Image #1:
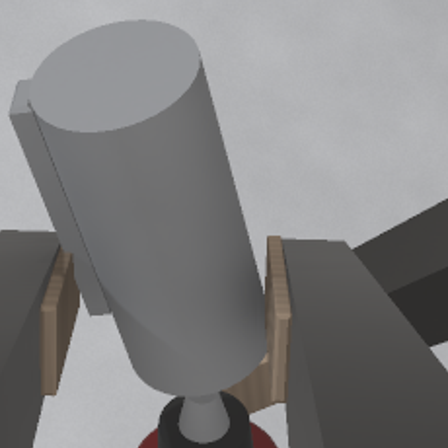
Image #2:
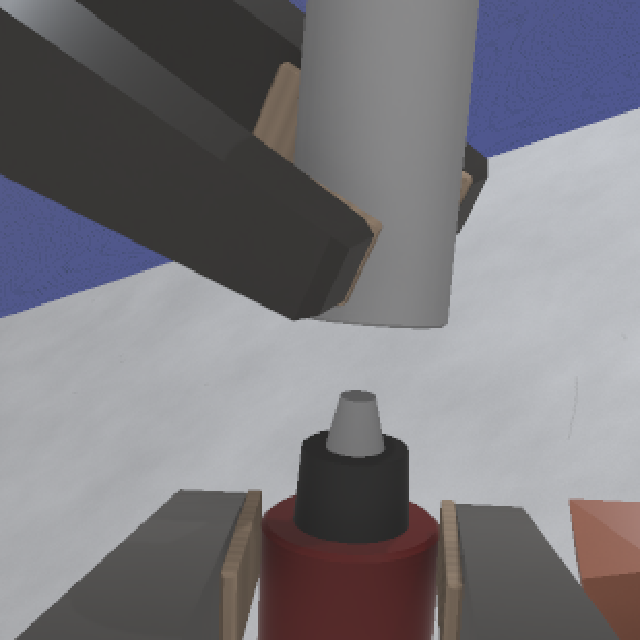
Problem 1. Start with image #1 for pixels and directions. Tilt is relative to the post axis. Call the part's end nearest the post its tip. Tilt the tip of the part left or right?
Left

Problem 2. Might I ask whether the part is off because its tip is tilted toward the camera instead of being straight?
No

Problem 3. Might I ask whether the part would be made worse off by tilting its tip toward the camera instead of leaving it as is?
No
